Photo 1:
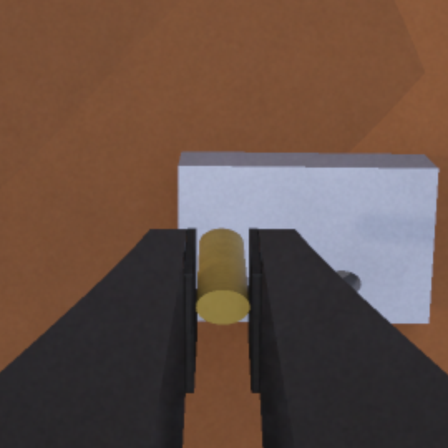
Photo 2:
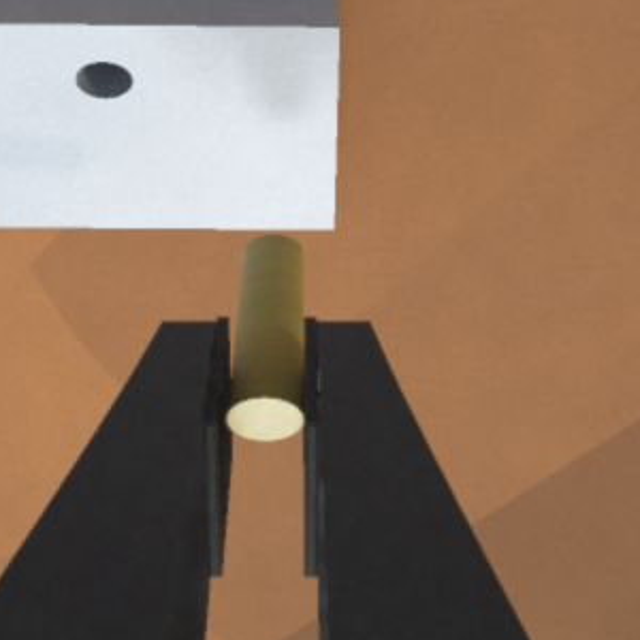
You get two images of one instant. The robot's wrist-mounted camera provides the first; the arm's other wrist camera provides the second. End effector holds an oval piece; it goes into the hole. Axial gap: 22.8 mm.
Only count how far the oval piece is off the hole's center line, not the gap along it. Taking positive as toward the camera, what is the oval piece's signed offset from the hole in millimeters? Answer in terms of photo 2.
-9 mm
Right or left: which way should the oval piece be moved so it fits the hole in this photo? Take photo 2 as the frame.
left
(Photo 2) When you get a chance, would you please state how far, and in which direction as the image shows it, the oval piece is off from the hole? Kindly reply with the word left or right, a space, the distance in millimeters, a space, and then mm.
right 26 mm
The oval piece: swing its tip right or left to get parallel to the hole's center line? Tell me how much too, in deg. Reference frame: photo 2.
Left, 1 degree
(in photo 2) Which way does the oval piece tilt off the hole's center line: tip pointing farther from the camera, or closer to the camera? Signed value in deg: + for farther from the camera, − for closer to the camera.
1
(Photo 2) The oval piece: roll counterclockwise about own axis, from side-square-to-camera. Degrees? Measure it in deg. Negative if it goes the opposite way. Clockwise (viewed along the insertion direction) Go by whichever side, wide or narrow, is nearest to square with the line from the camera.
3
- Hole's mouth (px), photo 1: [341, 284]
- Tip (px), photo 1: [221, 242]
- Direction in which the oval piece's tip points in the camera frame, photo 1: [-0.01, -0.28, 0.96]
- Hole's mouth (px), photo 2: [104, 80]
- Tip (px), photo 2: [273, 252]
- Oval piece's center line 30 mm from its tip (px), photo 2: [266, 392]
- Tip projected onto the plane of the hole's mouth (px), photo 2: [276, 171]
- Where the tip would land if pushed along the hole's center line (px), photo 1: [221, 214]
